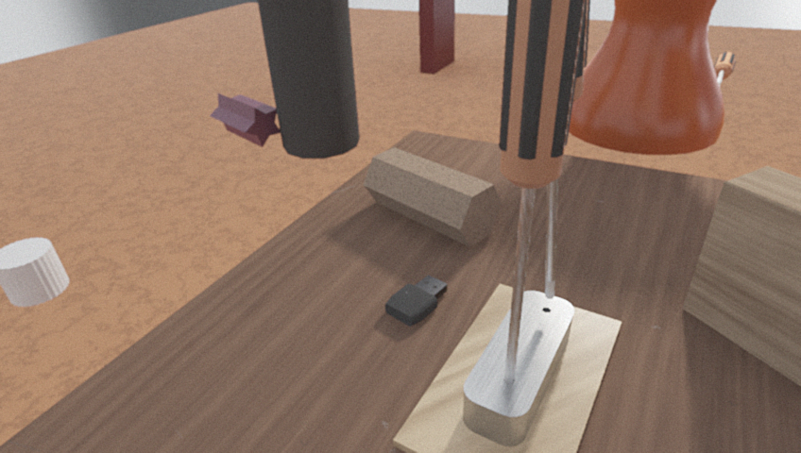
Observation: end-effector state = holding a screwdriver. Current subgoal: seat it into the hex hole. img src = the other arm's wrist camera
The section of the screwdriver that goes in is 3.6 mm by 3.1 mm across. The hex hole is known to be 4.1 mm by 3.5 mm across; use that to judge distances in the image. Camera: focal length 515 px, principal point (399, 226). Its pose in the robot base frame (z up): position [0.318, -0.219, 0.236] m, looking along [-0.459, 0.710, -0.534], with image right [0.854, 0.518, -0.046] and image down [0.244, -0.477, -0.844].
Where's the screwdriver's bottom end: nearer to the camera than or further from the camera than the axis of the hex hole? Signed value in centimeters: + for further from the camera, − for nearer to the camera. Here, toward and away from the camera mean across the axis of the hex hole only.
-0.1
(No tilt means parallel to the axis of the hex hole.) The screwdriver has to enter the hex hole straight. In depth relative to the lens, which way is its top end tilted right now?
Toward the lens
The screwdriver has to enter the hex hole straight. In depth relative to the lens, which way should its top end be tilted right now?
Away from the lens
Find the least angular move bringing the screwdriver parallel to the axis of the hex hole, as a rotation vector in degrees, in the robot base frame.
[-7, 3, 0]
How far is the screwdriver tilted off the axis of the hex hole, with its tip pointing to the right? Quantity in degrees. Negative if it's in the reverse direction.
5
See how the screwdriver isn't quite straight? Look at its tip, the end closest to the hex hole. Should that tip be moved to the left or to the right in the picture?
Left
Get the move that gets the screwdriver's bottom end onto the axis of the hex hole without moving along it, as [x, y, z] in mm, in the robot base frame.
[-0.6, 0.7, 0.0]
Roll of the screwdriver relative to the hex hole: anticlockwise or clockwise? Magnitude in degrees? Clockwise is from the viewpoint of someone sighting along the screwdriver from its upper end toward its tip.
Unclear from this view: probably between 15° clockwise and 26° anticlockwise. I'd look again from closer, or from another side.
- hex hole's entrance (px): (546, 310)
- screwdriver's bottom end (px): (549, 296)
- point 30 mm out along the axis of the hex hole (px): (555, 249)
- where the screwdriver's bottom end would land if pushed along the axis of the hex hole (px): (547, 311)
